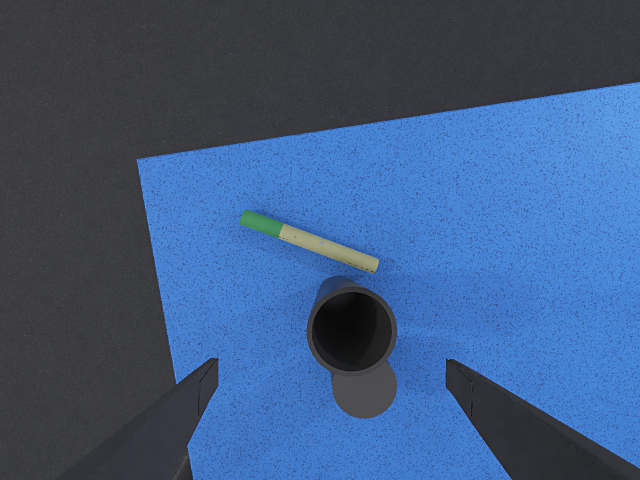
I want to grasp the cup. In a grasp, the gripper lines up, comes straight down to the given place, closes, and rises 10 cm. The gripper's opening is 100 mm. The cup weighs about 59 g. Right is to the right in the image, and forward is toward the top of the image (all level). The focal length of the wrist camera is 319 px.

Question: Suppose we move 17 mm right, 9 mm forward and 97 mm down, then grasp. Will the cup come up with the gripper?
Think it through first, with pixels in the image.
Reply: Open fingertips: (279, 301) and (413, 302)
Their height above the table: 89 mm
Way in: clear.
The fingers overlap it by 26 mm from their tips.
Width at the pads: 56 mm
Once gripped, the pads press on it about 10° from head-on.
Weight: about 59 g
Center of mass: (343, 310), 14 mm horizontally from the middle of where it's gripped
The pads can hold that.
Answer: Yes

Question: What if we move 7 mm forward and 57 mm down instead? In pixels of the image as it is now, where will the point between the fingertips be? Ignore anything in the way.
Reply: (327, 320)

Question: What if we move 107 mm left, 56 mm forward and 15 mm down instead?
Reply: (105, 244)

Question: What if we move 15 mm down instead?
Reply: (331, 358)

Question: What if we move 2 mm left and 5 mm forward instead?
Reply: (327, 362)
